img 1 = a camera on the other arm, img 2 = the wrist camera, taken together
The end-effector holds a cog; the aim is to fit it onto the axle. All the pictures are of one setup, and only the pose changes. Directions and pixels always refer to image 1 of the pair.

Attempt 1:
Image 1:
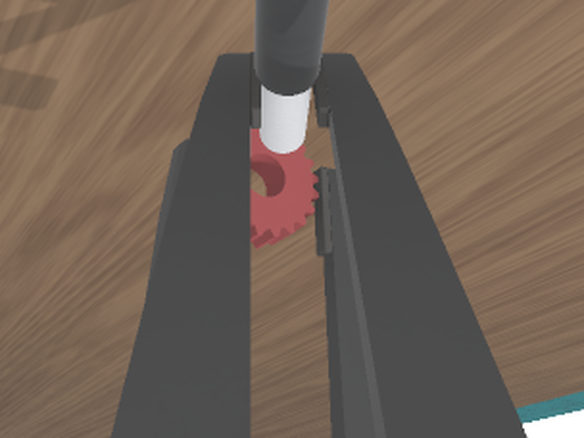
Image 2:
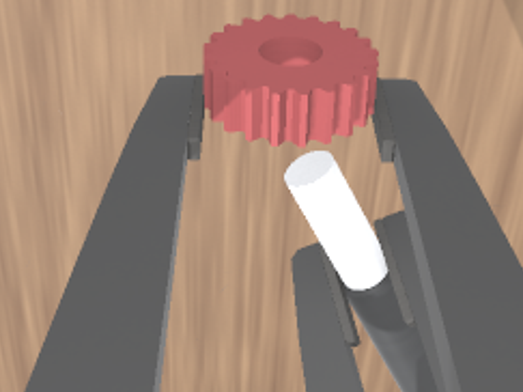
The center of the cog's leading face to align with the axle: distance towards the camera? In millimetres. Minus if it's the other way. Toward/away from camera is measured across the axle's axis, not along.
-3
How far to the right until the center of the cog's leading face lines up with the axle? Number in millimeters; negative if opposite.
3
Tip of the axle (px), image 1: (282, 132)
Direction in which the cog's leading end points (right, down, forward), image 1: [0.44, -0.46, -0.77]

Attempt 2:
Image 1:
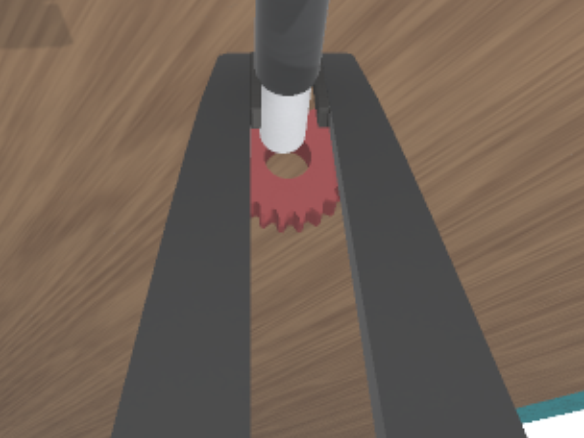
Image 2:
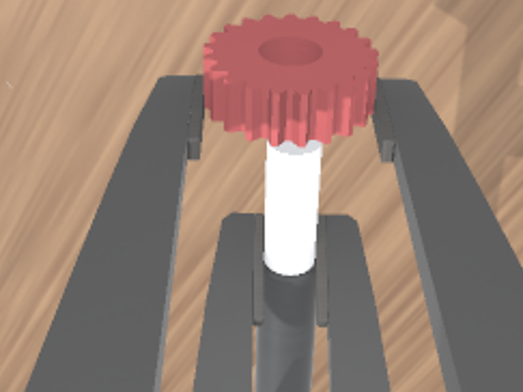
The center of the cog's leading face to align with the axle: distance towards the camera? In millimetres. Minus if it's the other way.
-1
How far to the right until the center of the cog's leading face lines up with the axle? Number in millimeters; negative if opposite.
-2
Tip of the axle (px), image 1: (282, 132)
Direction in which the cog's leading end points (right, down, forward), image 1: [-0.01, -0.51, -0.86]

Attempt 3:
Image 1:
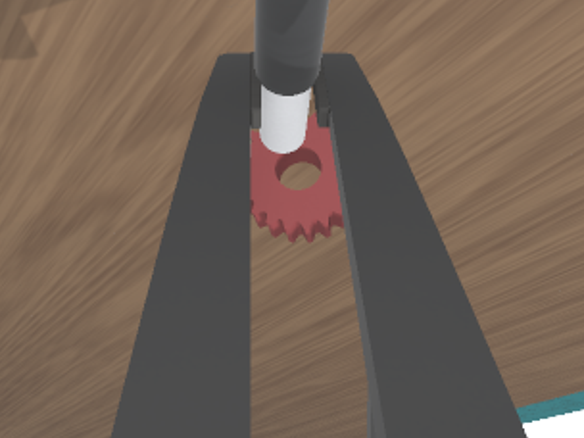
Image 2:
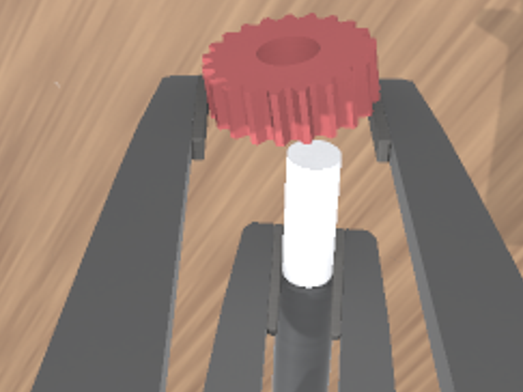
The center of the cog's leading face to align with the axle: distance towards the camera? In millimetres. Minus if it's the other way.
-2
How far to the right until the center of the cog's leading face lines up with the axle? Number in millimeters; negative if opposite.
-4
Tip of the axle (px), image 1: (282, 132)
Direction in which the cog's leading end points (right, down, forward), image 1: [-0.16, -0.50, -0.85]

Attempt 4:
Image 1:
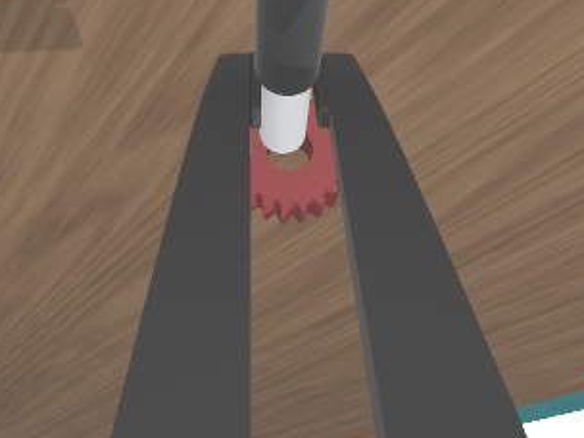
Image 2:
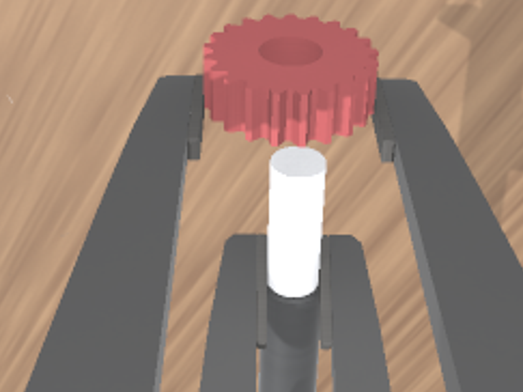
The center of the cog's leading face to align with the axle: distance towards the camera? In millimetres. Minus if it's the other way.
2
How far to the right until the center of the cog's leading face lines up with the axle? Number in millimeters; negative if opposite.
-2
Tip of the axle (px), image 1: (282, 132)
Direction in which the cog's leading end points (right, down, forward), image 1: [-0.01, -0.51, -0.86]

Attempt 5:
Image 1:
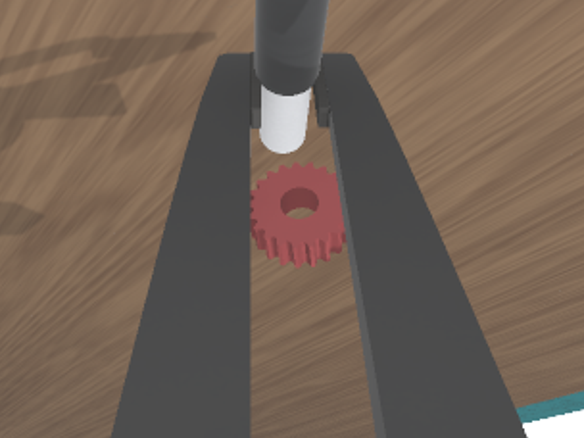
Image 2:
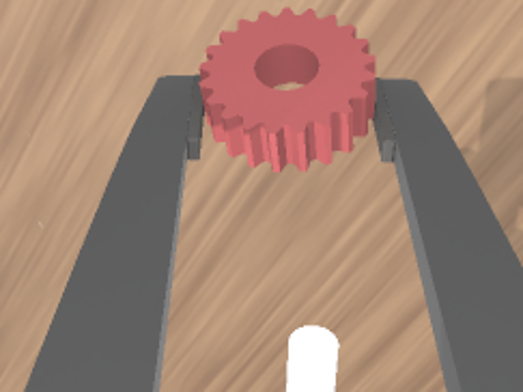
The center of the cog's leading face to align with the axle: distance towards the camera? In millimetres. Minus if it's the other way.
4
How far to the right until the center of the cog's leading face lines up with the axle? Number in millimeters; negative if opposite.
-6
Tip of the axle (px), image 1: (282, 132)
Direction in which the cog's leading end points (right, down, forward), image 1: [-0.12, -0.73, -0.67]

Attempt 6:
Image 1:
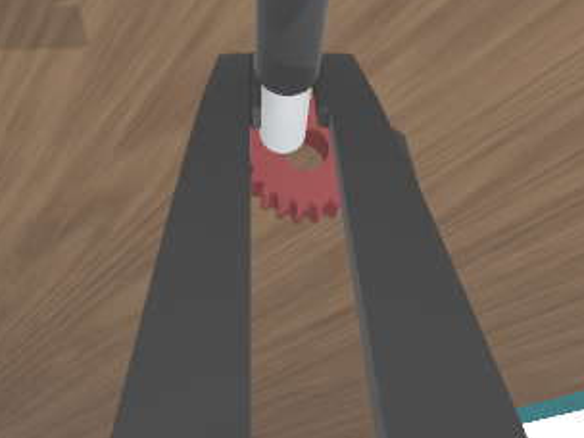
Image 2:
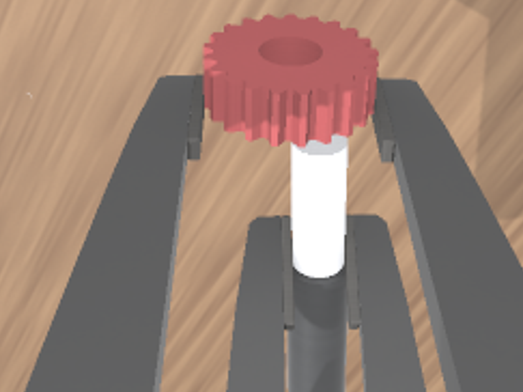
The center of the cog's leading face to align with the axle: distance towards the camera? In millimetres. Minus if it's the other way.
1
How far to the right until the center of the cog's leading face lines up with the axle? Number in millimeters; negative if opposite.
-5
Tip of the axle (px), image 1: (282, 132)
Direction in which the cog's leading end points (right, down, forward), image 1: [0.03, -0.51, -0.86]
